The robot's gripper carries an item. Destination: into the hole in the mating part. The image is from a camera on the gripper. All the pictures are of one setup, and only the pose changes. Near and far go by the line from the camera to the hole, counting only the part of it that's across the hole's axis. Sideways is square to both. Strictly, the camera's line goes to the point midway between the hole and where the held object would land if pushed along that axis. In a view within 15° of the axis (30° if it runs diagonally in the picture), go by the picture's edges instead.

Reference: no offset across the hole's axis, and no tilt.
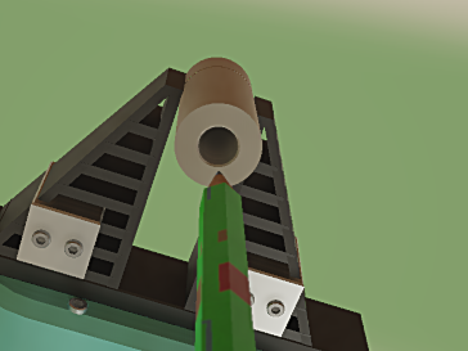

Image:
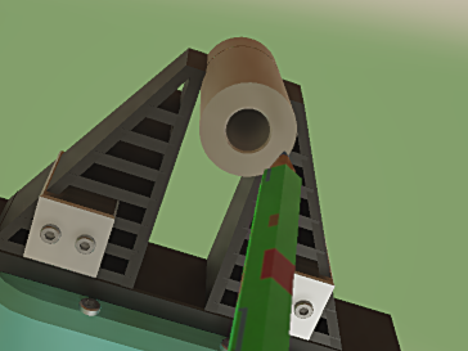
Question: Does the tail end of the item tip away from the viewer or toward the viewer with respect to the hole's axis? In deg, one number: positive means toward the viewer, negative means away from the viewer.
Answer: -1
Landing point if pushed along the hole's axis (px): (283, 148)
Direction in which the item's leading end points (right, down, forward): [0.13, -0.41, 0.90]

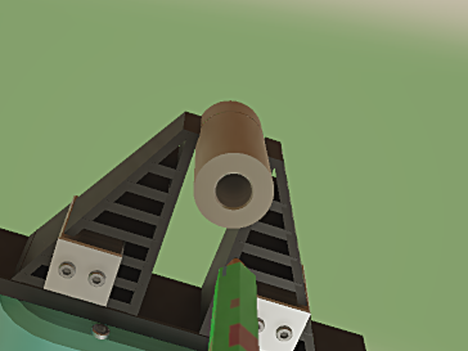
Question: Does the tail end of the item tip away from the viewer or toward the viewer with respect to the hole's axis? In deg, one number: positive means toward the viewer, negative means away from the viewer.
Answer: 10
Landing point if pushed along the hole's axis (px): (232, 202)
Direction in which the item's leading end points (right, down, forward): [0.04, -0.22, 0.98]

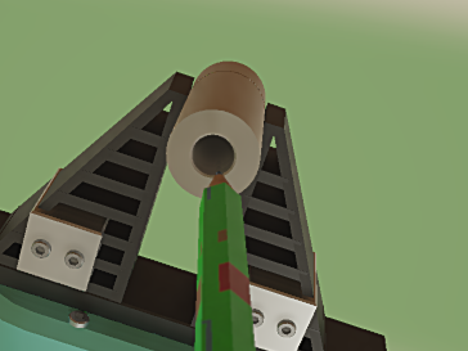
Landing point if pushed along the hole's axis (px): (220, 164)
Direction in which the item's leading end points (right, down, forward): [0.00, -0.38, 0.93]

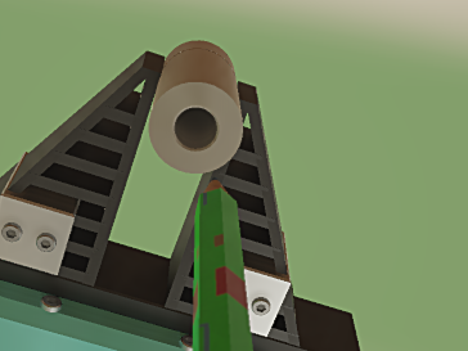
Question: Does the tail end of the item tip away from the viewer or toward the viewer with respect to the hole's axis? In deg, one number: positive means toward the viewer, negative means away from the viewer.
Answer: 0
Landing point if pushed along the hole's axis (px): (214, 168)
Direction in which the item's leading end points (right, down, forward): [-0.01, -0.37, 0.93]

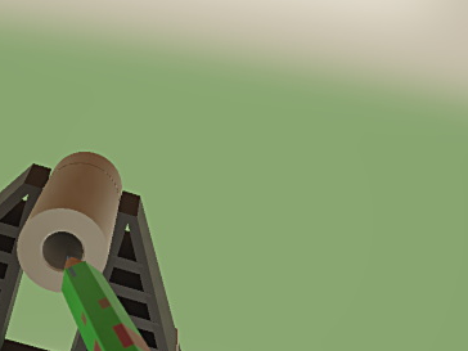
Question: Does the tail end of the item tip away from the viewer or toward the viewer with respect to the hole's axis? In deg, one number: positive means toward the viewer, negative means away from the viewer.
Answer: 10
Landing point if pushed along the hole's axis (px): (74, 239)
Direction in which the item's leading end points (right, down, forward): [-0.30, -0.22, 0.93]

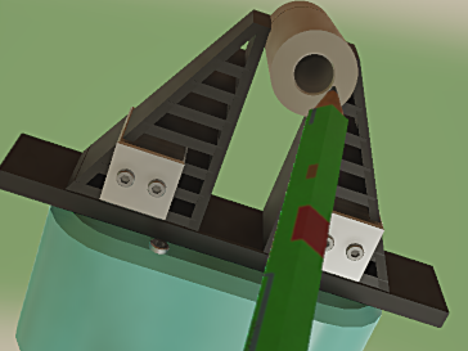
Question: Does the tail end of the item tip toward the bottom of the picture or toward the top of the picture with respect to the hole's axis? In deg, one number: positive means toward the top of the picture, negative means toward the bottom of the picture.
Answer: -10
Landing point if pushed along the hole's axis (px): (319, 57)
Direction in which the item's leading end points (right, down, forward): [0.21, -0.52, 0.83]

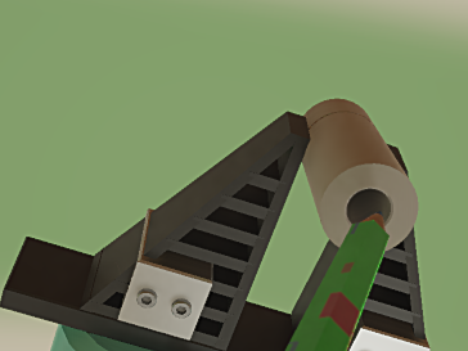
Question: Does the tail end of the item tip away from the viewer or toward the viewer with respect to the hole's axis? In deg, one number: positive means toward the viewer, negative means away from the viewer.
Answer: 12
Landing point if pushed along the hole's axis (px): (379, 212)
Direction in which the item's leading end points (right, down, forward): [0.31, -0.30, 0.90]
